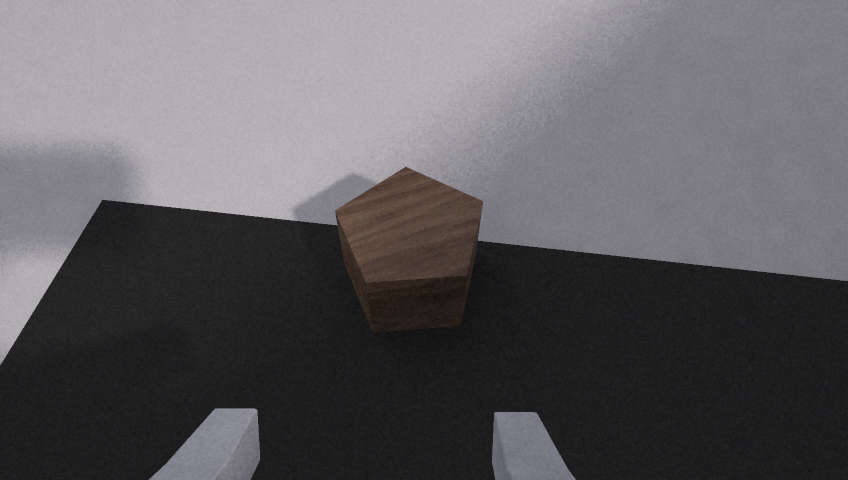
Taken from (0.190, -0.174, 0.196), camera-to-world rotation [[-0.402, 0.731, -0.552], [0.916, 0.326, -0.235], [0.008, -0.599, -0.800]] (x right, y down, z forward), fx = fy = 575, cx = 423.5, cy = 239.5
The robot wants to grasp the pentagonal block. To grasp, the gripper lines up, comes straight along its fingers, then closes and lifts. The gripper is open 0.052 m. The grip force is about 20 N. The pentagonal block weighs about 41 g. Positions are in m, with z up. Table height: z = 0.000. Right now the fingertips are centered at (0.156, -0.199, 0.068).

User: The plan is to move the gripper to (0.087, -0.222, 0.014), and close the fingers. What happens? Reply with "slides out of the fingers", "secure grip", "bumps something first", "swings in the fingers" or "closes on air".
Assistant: secure grip

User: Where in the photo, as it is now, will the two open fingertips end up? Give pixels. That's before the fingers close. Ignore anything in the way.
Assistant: (343, 288) and (483, 289)

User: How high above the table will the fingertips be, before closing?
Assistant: 0.014 m

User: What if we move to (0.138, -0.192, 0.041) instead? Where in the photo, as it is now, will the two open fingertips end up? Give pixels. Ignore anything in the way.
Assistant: (339, 418) and (529, 420)

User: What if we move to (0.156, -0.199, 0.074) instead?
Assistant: (252, 425) and (496, 428)

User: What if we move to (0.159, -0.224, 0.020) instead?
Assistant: (216, 463) and (392, 466)

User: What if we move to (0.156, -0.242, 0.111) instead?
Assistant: (3, 259) and (292, 263)

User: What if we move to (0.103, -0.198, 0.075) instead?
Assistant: (369, 242) and (568, 244)

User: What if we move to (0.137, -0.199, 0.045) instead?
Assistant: (317, 397) and (508, 399)
